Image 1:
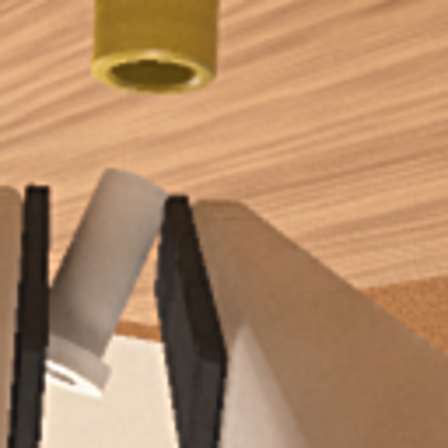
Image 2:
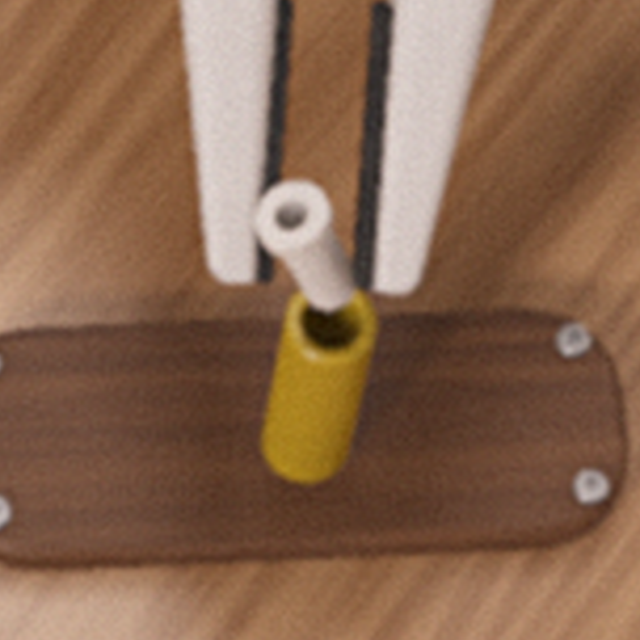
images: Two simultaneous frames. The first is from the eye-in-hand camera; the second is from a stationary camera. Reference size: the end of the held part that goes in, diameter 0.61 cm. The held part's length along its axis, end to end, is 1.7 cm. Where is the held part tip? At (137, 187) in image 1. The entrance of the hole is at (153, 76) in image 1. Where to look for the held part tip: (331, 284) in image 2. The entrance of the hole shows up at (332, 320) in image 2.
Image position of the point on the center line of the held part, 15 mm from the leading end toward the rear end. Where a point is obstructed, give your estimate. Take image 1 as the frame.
(61, 354)

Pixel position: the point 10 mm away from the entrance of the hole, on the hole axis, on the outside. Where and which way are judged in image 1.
(148, 193)

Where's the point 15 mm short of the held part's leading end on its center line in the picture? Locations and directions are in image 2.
(295, 222)

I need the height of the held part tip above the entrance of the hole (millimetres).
9.5 mm

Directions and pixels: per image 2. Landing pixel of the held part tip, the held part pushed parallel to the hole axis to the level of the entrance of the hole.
(323, 320)

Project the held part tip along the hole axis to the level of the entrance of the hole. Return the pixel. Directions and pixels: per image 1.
(142, 76)

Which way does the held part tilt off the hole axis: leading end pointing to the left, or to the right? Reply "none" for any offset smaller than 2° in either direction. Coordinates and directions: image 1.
Right

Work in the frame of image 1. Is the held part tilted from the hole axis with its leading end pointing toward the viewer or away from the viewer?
Away

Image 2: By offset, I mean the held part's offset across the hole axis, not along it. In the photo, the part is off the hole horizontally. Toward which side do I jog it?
The right side

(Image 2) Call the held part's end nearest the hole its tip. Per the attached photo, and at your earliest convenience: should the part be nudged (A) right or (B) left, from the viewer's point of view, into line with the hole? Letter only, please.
A
